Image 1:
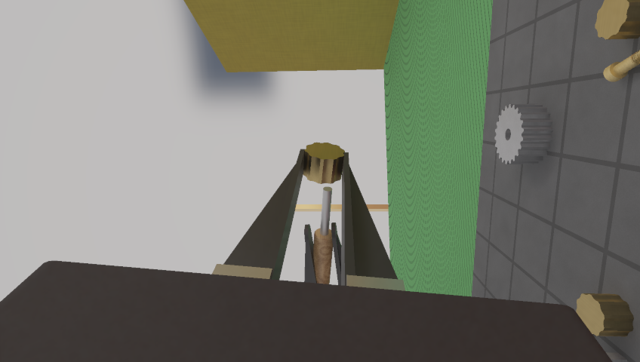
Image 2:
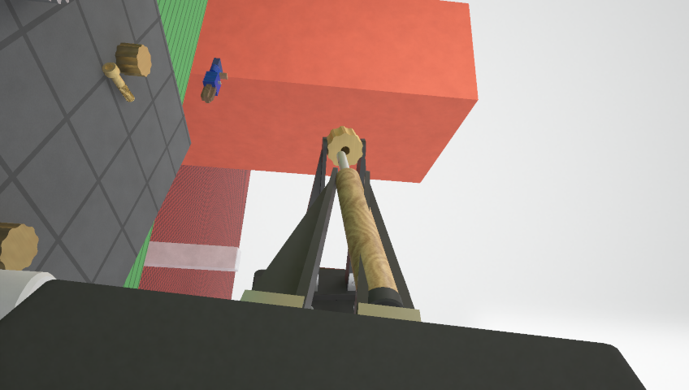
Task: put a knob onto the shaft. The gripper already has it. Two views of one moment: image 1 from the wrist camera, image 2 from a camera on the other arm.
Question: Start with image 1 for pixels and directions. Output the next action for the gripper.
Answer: Shift the knob 3.6 mm to the right and 0.7 mm further from the camera. Then guide it straight on.
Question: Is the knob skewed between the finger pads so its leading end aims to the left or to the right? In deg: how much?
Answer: left, 2 degrees
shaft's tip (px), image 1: (327, 188)
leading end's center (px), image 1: (322, 174)
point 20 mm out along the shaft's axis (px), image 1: (330, 157)
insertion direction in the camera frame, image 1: [-0.06, 0.87, 0.48]
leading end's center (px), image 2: (345, 150)
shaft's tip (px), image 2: (341, 155)
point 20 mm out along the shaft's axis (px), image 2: (338, 143)
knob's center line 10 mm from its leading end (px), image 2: (343, 145)
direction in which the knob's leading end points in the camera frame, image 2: [0.14, 0.45, -0.88]
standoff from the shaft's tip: 9.7 mm
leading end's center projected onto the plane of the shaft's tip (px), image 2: (347, 156)
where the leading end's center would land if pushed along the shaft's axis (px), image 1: (321, 189)
